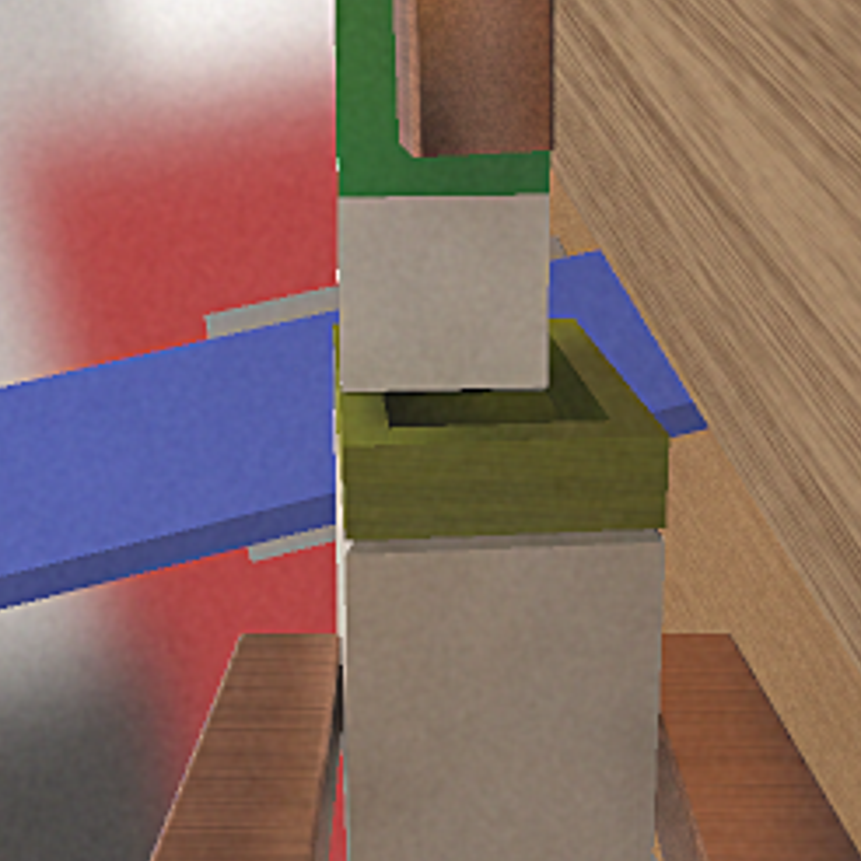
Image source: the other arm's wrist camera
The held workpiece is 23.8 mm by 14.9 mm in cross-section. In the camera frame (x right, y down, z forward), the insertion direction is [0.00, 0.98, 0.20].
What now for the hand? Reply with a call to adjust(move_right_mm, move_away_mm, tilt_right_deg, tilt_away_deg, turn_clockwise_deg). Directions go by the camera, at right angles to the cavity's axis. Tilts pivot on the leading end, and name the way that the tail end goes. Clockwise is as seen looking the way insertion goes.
adjust(3.8, 0.1, 0, -1, -1)
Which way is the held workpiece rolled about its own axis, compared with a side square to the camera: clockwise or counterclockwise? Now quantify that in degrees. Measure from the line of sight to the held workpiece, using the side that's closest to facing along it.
Counterclockwise, 4°
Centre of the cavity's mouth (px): (477, 372)
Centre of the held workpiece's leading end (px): (431, 348)
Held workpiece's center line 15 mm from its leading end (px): (431, 165)
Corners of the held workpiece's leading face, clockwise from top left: (339, 315), (503, 312), (546, 390), (340, 395)
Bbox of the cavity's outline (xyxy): [370, 328, 611, 427]
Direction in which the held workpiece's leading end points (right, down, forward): [0.00, 0.98, 0.18]
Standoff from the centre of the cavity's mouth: 2.0 mm
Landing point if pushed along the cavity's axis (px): (431, 372)
